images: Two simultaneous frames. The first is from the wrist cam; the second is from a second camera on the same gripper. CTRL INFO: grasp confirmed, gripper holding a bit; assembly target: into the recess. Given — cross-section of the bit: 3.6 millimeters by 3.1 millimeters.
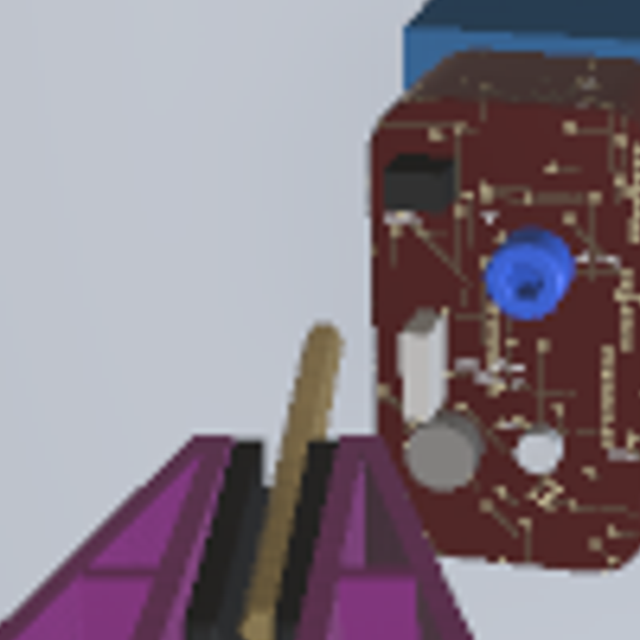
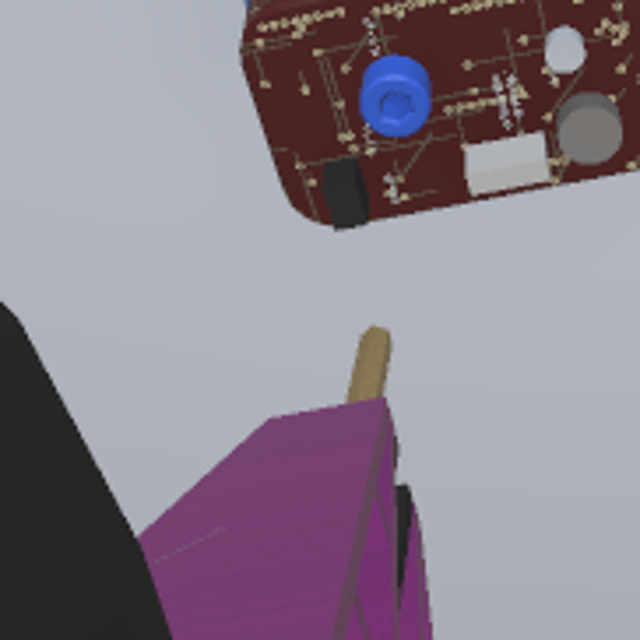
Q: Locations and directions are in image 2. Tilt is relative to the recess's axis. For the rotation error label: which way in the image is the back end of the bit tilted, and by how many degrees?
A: Left, 3.4°
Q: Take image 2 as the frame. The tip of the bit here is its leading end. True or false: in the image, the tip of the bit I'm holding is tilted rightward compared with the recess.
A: True
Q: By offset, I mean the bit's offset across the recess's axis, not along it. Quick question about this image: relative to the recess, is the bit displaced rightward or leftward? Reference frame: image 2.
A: It's displaced leftward.
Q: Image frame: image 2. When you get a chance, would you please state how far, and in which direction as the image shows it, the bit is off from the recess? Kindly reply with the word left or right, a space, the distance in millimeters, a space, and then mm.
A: left 1 mm
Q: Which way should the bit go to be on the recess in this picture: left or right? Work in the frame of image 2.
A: right
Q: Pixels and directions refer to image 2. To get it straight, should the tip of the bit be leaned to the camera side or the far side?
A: Lean it 13.2° to the camera side.
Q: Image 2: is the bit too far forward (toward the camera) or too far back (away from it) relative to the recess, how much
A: too far back, 12 mm
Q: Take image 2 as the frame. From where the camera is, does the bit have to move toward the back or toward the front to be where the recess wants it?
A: front
